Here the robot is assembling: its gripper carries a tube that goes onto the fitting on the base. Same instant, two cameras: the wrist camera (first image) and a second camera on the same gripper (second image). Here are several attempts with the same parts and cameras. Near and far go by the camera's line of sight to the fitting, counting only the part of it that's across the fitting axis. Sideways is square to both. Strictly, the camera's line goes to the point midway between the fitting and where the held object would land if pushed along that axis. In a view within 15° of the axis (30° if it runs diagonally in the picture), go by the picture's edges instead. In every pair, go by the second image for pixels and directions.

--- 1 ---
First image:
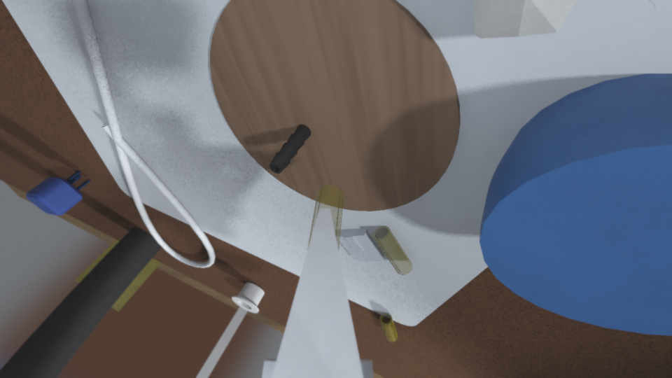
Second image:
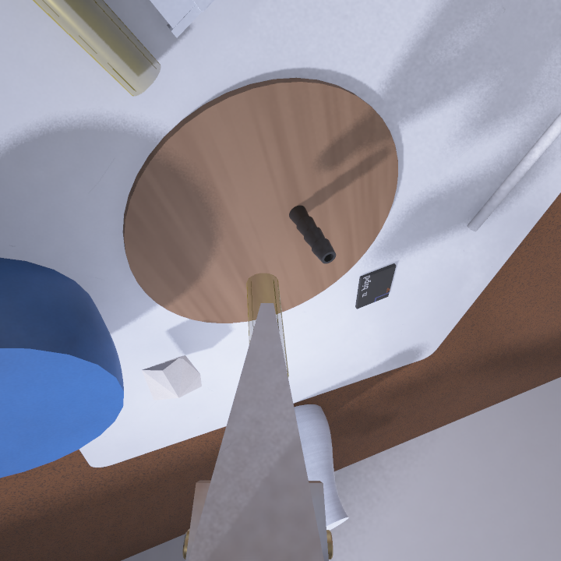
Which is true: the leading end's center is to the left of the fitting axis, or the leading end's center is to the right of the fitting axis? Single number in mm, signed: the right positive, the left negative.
-25.5
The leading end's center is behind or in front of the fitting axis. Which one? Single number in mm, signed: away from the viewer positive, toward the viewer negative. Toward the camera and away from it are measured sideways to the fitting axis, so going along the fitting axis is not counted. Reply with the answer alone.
-12.1
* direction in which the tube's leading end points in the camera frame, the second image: [-0.09, -0.77, 0.63]

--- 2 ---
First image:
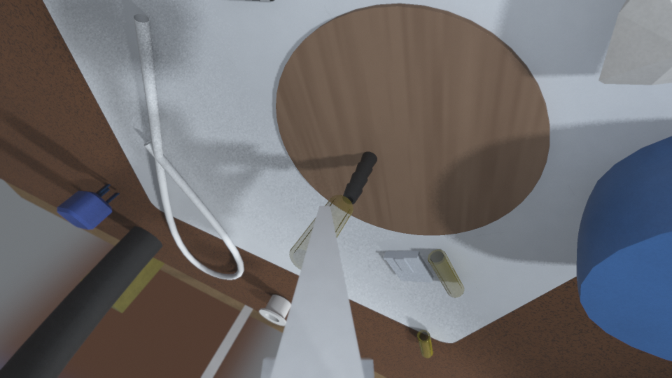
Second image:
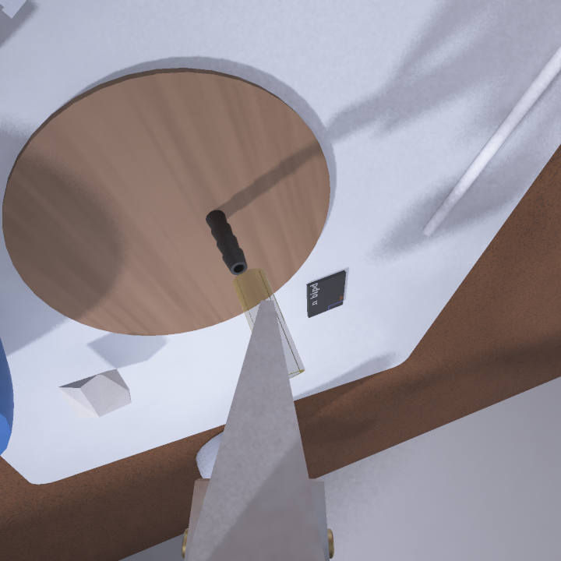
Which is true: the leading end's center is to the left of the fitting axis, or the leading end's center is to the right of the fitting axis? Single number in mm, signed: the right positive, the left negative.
1.8
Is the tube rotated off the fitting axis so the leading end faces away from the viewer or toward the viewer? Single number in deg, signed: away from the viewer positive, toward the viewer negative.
-17
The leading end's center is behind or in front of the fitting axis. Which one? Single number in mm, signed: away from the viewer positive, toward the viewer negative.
0.4
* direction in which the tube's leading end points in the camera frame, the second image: [-0.37, -0.86, 0.35]

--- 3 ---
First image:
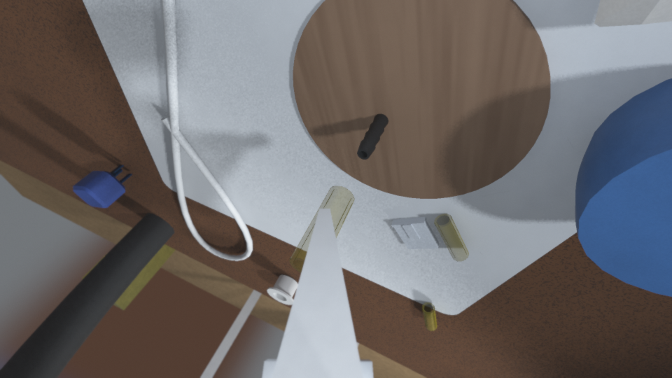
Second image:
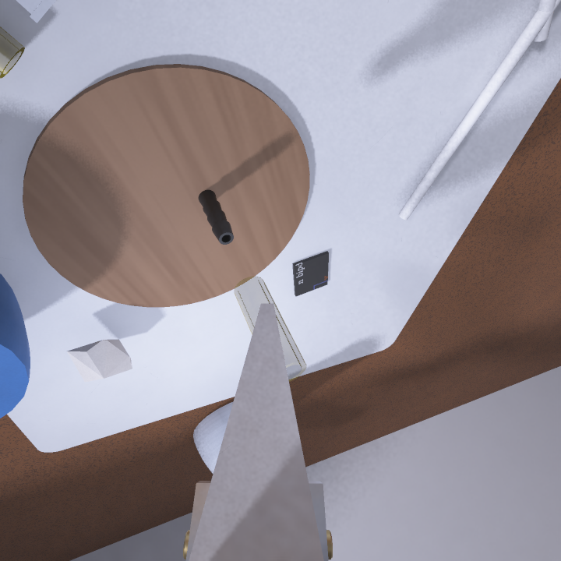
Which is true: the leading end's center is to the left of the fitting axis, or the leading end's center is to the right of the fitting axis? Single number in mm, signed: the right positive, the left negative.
0.0
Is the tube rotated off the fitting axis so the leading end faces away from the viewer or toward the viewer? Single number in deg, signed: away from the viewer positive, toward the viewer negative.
0
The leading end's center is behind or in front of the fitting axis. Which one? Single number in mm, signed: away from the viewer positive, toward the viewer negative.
0.0
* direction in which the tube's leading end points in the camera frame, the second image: [-0.38, -0.70, 0.61]

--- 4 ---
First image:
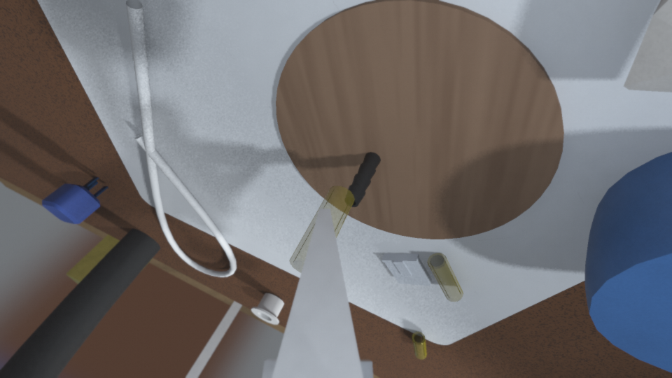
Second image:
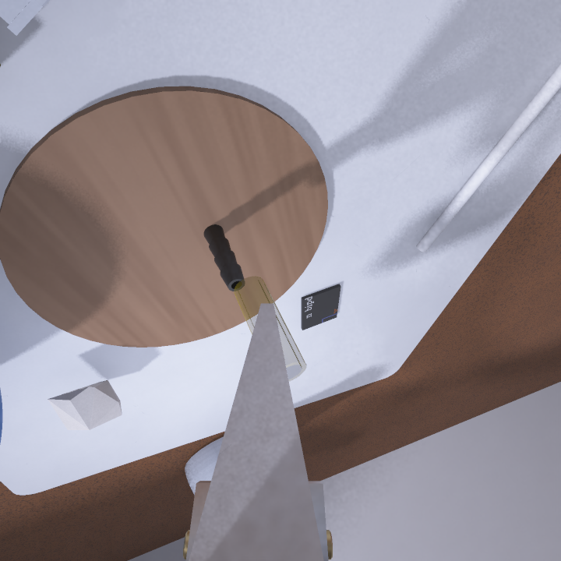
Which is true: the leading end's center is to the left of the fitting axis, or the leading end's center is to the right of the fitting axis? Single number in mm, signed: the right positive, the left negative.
3.6
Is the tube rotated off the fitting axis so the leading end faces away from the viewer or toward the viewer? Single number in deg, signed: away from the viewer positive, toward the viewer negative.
0
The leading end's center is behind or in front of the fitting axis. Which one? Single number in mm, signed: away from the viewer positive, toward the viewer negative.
3.7
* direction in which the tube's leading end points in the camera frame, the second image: [-0.38, -0.70, 0.61]

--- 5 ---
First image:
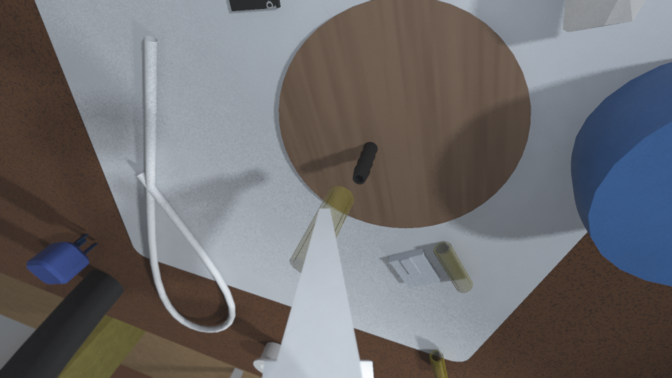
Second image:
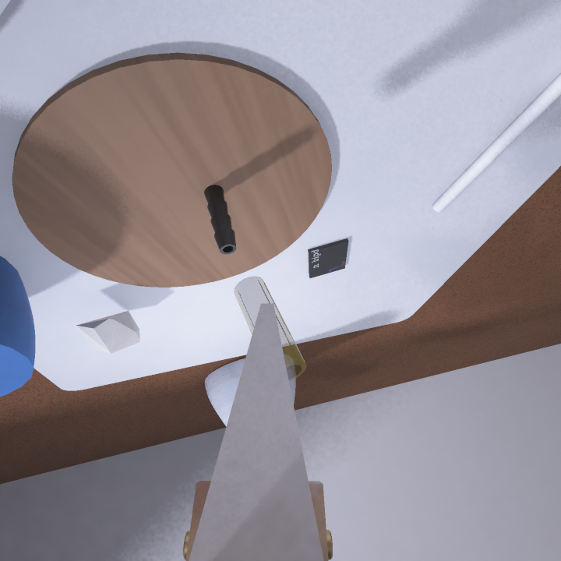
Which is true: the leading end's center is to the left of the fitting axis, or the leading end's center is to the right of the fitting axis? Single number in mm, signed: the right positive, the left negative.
3.9
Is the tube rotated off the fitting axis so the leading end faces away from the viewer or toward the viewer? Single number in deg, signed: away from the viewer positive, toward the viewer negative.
10
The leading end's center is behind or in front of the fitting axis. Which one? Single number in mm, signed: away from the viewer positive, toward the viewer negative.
2.2
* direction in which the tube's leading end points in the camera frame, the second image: [-0.38, -0.70, 0.61]

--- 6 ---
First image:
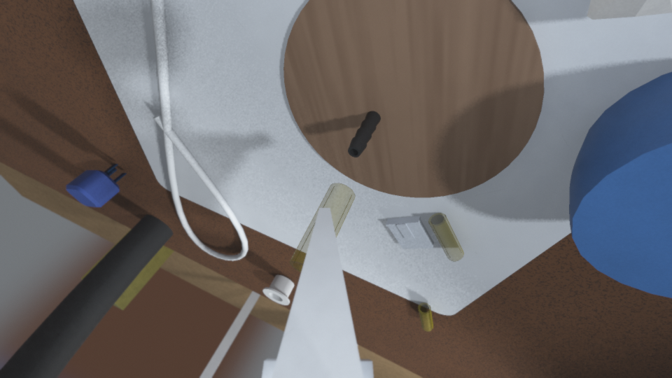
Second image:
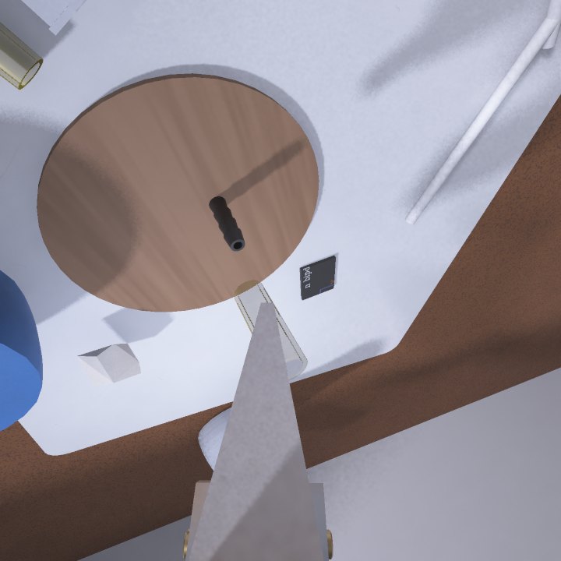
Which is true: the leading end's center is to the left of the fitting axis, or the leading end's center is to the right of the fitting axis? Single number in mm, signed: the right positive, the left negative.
-3.9
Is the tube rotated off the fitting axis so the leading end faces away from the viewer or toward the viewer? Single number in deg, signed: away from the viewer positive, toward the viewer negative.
7
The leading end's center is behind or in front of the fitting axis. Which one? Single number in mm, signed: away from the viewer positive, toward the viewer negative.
-0.9
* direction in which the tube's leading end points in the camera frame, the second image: [-0.40, -0.61, 0.69]
